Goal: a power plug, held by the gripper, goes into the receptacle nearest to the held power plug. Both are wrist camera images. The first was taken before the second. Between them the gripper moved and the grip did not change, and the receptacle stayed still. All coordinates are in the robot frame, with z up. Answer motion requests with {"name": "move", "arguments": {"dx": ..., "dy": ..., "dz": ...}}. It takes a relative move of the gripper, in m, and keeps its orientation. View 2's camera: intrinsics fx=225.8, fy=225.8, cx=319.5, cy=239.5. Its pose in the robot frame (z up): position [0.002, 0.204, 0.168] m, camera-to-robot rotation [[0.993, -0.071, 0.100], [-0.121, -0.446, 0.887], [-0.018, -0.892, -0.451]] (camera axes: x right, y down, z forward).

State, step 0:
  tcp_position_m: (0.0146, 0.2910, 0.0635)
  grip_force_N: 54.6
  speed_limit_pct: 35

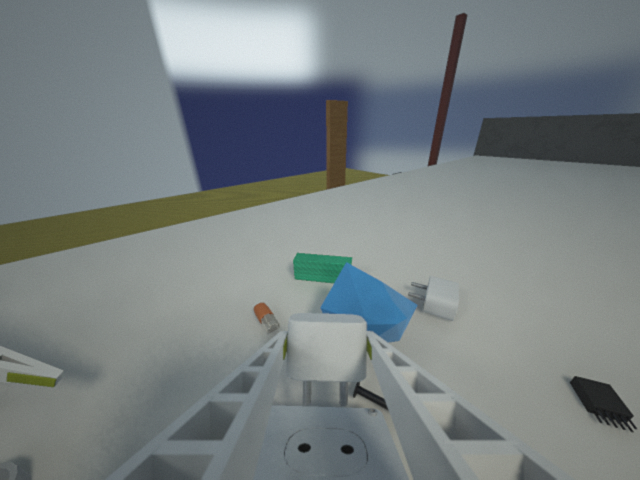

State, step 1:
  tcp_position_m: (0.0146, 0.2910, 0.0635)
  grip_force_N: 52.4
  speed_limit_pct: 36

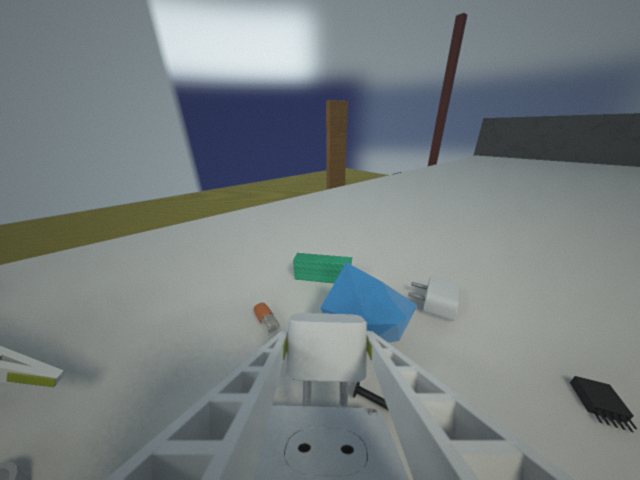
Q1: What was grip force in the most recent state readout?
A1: 52.4 N
